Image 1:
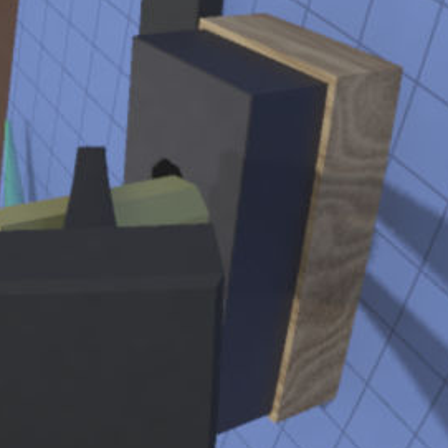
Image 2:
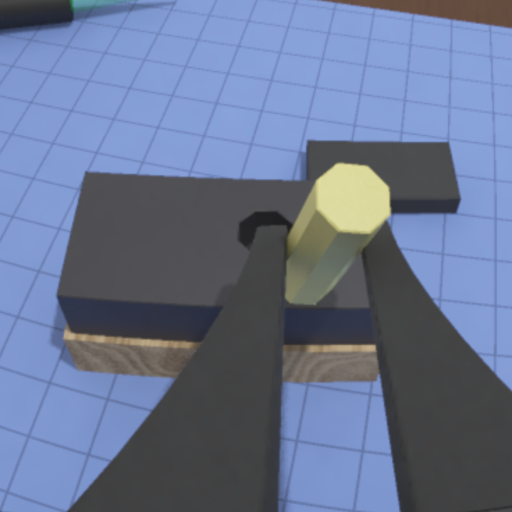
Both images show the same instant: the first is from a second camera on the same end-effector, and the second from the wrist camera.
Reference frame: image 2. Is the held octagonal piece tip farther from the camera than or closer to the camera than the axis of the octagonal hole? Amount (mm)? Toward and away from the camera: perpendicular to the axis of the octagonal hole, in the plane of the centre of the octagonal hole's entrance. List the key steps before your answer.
Image 2: tip at (302, 277), octagonal hole at (265, 231)
Image 1: tip at (179, 213), octagonal hole at (167, 193)
Let g be the gap along the axis, d the offset away from image 2's camera, and s the offset to the right in image 2
s ≈ 9.6 mm
In image 2 it looks -10.8 mm out along the axis: 0.59 g + 0.8 d - 0.03 s = -10.8
In image 1 it looks -1.3 mm out along the axis: 0.85 g + 0.45 d - 0.28 s = -1.3
Solving: g = 14.1 mm, d = -23.5 mm
Answer: 23.5 mm closer
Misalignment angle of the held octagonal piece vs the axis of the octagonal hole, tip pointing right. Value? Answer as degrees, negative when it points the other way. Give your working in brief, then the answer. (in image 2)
Tip at (302, 277)
30 mm back along its center line: (331, 232)
If it were straight, that would be at (308, 198)
The difference has a component of 23.5 px right
At about 4.95 px/mm, that's 23.5 / 4.95 = 4.7 mm
Its rear end leans asin(4.7 / 30) = 9° that way, so its tip points left
Answer: -9
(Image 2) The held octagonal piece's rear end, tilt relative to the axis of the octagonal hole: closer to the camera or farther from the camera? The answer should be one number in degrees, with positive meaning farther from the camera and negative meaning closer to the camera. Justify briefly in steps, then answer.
Tip at (302, 277)
30 mm back along its center line: (331, 232)
If it were straight, that would be at (308, 198)
The difference has a component of 28.7 px closer to the camera
At about 3.87 px/mm, that's 28.7 / 3.87 = 7.4 mm
Its rear end leans asin(7.4 / 30) = 14° that way, so its tip points farther from the camera
Answer: -14
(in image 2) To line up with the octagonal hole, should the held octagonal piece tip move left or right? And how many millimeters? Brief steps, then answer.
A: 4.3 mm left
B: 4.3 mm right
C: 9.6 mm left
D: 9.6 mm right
Tip at (302, 277), octagonal hole at (265, 231)
Gap along the axis ≈ 13.9 mm
Pushed straight in, it lands at (299, 306)
Its miss has a component of 37.1 px right
Scale that way ≈ 3.86 px/mm
Offset = 37.1 / 3.86 = 9.6 mm
Answer: C
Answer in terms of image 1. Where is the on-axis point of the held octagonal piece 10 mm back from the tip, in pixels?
(144, 222)
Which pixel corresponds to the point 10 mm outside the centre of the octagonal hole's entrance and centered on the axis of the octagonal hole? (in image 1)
(129, 201)
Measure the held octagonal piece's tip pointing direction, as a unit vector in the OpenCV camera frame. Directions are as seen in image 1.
[0.70, -0.08, 0.71]
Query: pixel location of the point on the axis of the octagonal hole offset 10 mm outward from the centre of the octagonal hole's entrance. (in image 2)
(266, 209)
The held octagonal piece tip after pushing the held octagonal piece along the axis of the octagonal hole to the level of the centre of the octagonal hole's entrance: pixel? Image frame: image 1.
(237, 200)
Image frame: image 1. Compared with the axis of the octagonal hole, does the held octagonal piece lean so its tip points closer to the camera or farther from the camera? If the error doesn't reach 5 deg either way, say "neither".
Farther
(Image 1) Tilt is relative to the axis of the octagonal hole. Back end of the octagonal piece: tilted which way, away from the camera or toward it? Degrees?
Toward the camera, 17°
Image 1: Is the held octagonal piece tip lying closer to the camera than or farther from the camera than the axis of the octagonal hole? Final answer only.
Closer
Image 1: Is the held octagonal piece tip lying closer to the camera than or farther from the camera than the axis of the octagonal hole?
Closer
